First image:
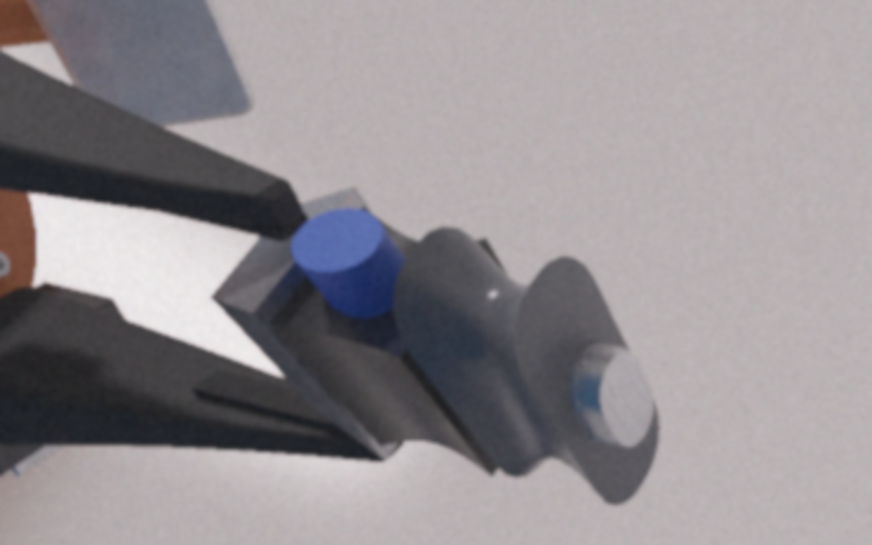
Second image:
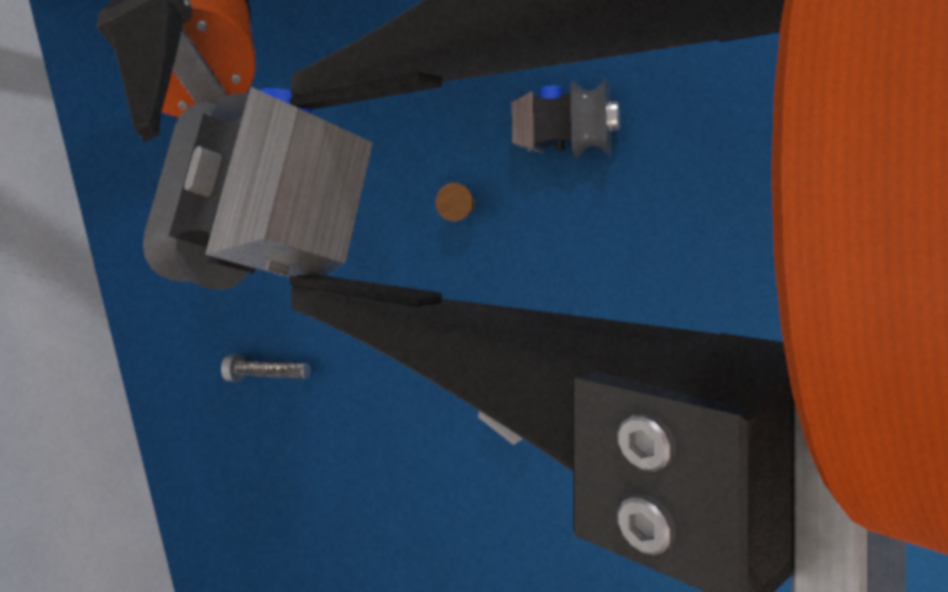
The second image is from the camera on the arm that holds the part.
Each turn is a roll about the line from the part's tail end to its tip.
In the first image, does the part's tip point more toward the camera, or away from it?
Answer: toward
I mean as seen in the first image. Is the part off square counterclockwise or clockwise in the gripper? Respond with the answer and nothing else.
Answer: counterclockwise
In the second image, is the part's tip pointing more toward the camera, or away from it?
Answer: away
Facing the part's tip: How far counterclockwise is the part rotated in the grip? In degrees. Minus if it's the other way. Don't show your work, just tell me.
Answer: 17
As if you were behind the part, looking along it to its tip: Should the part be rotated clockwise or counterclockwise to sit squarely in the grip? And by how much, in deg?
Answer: counterclockwise, 17°
